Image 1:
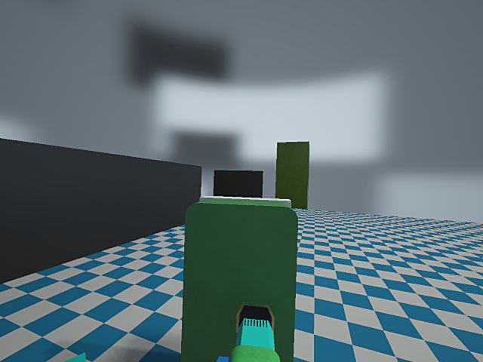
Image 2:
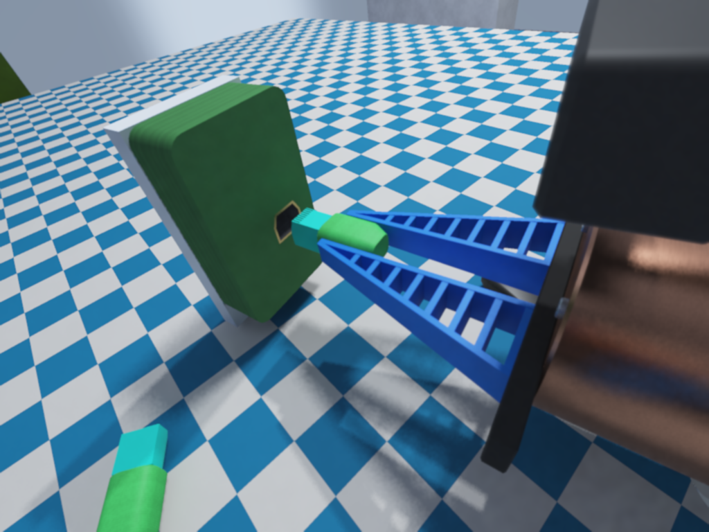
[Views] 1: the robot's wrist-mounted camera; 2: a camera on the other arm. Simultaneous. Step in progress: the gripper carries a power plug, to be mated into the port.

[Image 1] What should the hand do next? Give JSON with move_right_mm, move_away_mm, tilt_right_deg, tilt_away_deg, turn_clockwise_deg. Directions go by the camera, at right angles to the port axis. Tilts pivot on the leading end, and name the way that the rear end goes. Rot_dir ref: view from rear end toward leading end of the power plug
{"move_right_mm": -0.3, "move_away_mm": 0.0, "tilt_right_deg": 0, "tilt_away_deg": 0, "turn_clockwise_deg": 0}
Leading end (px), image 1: [255, 332]
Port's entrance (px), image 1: [255, 319]
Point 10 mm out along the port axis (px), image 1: [254, 336]
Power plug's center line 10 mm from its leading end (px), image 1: [254, 353]
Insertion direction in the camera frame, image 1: [0.09, 0.00, 1.00]
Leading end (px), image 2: [302, 224]
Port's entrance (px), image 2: [287, 220]
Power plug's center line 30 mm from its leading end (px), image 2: [361, 243]
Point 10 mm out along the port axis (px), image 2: [305, 226]
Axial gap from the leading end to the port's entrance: 7.8 mm
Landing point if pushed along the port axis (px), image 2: [288, 220]
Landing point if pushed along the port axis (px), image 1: [255, 319]
